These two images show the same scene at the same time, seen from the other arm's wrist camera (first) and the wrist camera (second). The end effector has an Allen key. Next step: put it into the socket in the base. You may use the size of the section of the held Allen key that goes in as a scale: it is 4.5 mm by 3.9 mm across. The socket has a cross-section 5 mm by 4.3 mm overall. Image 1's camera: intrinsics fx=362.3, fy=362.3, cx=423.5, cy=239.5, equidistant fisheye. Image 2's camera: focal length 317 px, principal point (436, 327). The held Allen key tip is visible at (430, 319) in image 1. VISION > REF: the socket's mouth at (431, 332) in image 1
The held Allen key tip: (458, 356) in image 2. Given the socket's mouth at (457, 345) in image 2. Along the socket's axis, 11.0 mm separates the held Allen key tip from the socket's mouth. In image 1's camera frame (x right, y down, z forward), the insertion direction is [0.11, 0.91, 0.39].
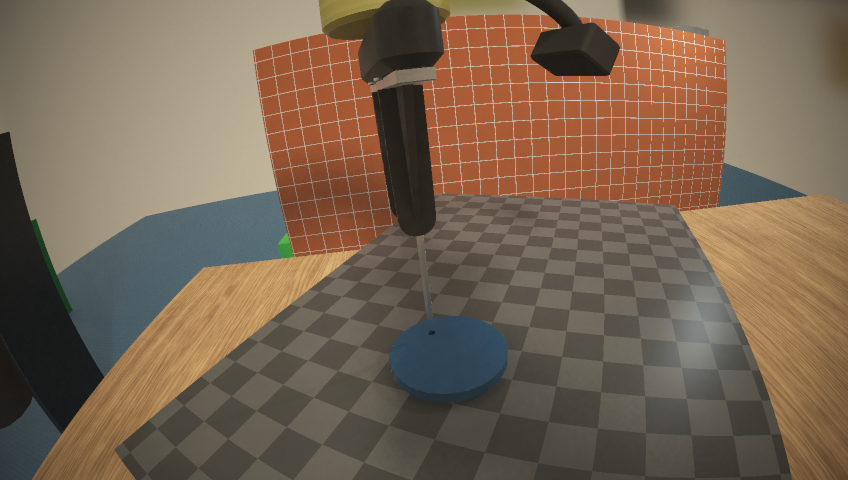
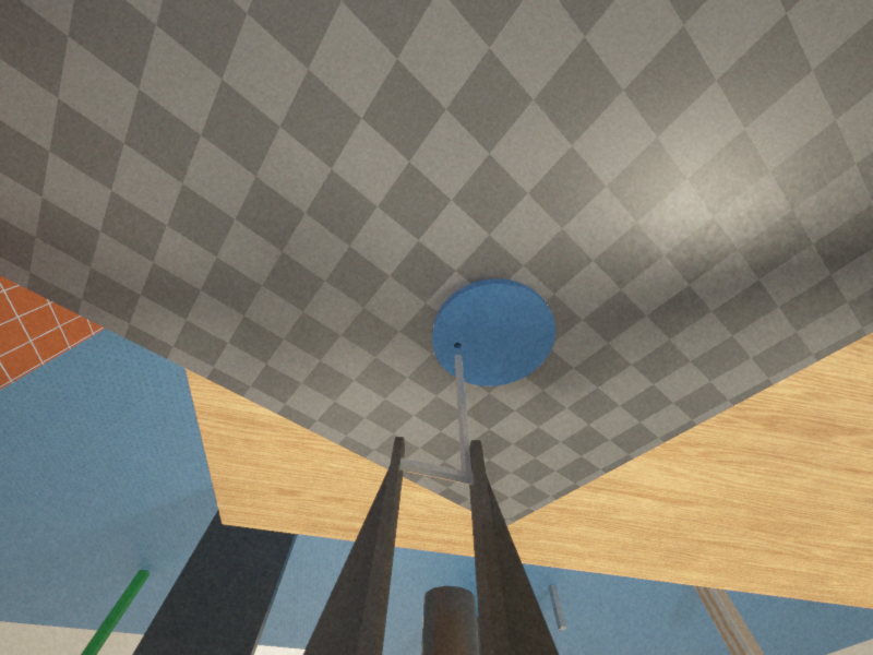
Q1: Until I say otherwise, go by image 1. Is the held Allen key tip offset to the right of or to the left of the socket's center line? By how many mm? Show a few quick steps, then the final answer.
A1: Tip at (430, 319), socket at (431, 332)
Gap along the axis ≈ 11.0 mm
Pushed straight in, it lands at (431, 332)
Its miss has a component of 0.2 px to the right
Scale that way ≈ 1.53 px/mm
Offset = 0.2 / 1.53 = 0.1 mm
Final answer: 0.1 mm right
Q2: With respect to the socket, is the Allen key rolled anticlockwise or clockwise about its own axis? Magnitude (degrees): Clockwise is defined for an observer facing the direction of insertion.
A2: Can't tell exactly from this view: probably between 10° clockwise and 25° anticlockwise. A closer look or another angle would help.
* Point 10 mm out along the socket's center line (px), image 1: (430, 320)
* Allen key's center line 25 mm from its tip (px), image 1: (425, 285)
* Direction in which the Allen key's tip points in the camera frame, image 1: [0.11, 0.91, 0.39]
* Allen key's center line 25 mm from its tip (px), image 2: (460, 386)
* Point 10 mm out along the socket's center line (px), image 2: (458, 355)
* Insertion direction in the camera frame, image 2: [0.02, -0.52, 0.85]
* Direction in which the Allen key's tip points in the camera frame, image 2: [0.01, -0.52, 0.85]
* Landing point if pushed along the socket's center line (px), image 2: (457, 345)
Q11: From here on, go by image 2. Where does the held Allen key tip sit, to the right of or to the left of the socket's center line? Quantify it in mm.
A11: 0.0 mm
